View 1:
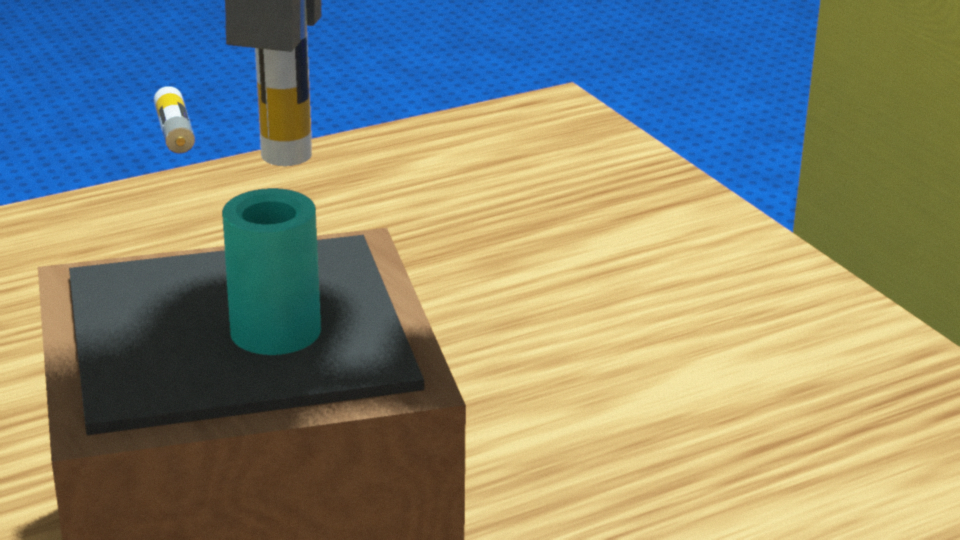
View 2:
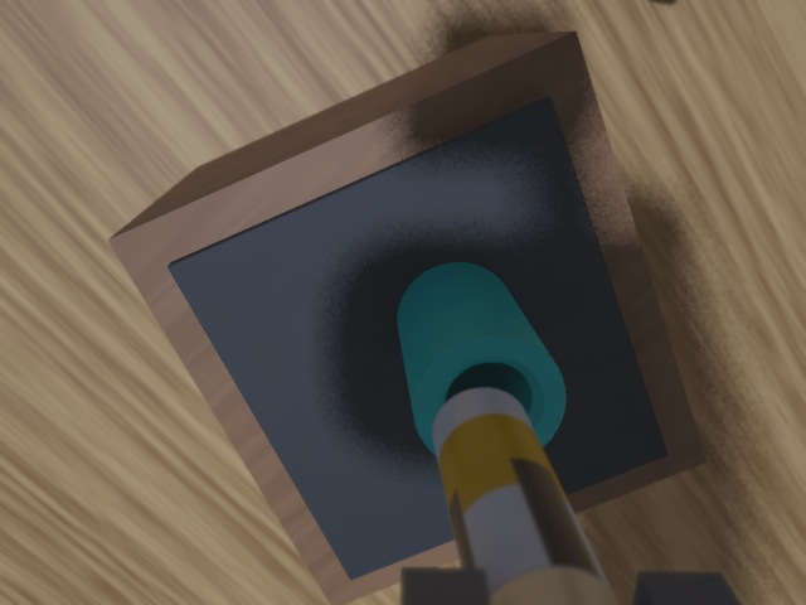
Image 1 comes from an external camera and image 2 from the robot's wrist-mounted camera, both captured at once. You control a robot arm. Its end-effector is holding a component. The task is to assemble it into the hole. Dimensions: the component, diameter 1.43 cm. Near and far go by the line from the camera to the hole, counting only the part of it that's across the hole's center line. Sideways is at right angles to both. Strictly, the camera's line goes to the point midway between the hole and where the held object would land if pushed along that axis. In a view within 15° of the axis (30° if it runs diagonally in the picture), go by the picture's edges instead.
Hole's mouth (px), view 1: [268, 208]
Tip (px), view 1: [286, 155]
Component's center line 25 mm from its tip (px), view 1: [282, 73]
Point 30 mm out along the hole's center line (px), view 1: [263, 112]
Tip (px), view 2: [480, 429]
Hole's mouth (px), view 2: [490, 406]
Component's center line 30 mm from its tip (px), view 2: [530, 575]
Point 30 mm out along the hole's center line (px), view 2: [535, 520]
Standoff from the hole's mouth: 0.0148 m
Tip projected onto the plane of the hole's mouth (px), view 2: [464, 383]
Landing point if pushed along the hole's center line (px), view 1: [289, 202]
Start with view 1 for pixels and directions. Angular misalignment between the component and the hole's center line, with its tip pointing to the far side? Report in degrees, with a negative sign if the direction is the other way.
0.0
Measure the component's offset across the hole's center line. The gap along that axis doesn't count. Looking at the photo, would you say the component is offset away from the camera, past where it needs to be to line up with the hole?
Yes
